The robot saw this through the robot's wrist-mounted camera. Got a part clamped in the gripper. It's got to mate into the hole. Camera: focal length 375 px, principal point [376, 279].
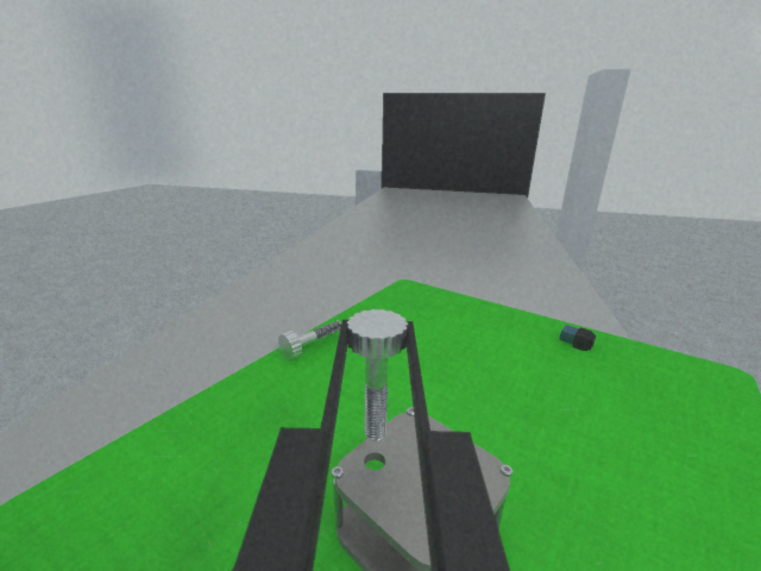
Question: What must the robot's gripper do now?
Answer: It's lined up and straight, so push it straight in.

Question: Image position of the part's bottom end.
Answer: [375, 433]

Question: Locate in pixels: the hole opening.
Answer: [374, 461]

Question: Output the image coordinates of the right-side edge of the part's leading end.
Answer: [386, 433]

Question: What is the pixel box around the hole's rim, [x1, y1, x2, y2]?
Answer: [364, 452, 385, 470]

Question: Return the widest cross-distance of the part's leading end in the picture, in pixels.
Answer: 21 px

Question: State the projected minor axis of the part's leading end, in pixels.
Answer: 16 px

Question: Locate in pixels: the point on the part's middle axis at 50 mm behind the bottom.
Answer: [376, 355]

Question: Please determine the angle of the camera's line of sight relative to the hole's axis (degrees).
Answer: 42.0°

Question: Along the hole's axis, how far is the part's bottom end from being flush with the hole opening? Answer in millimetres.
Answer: 20.3 mm

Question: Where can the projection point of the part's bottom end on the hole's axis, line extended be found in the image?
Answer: [375, 433]

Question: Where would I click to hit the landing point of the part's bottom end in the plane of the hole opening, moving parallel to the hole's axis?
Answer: [374, 461]
